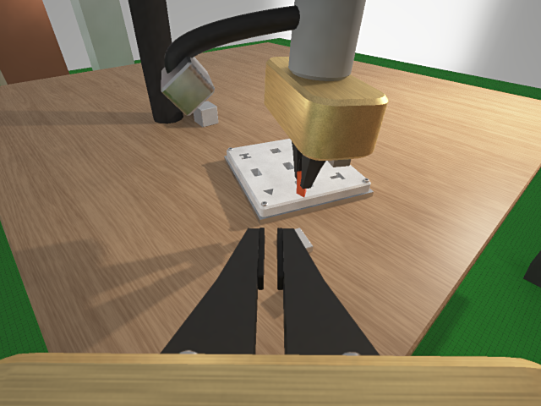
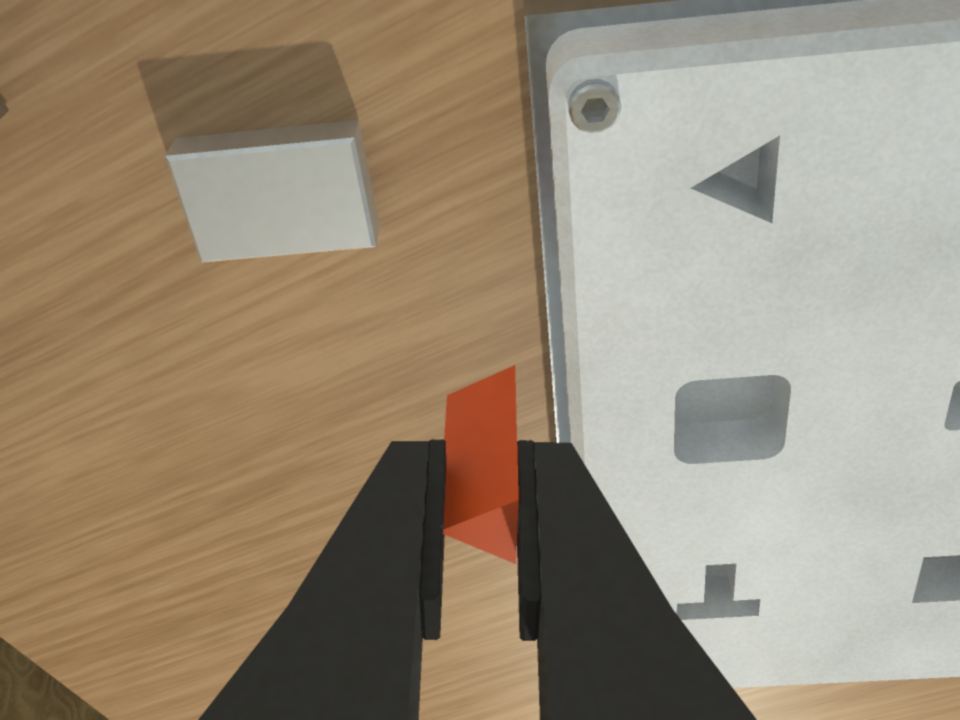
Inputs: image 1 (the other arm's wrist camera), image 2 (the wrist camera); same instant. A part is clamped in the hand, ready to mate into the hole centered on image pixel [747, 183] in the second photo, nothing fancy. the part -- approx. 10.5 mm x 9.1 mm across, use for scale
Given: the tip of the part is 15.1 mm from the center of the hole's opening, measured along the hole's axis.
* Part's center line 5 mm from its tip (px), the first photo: (302, 190)
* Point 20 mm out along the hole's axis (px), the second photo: (782, 264)
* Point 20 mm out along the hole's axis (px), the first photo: (269, 175)
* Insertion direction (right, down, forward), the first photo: [-0.01, 0.79, 0.61]
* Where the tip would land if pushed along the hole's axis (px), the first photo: (301, 206)
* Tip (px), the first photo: (302, 194)
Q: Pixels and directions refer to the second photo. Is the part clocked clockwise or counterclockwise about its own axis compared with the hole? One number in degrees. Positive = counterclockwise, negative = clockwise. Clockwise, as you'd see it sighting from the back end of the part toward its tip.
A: -6
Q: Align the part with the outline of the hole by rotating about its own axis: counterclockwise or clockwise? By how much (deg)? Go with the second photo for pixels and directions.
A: Counterclockwise, 6°
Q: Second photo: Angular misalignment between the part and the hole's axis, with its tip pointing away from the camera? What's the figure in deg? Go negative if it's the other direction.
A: 1
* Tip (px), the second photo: (491, 395)
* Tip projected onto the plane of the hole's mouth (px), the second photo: (492, 330)
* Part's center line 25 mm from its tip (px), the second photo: (490, 531)
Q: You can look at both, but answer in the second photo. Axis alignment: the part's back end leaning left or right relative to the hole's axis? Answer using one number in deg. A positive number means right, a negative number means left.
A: 0
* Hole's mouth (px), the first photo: (269, 191)
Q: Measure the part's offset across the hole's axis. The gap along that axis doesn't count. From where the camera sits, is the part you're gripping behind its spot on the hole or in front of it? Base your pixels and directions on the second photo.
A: Behind
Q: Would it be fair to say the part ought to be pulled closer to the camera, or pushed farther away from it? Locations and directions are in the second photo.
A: pulled
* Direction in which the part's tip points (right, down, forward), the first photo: [0.01, 0.79, 0.61]
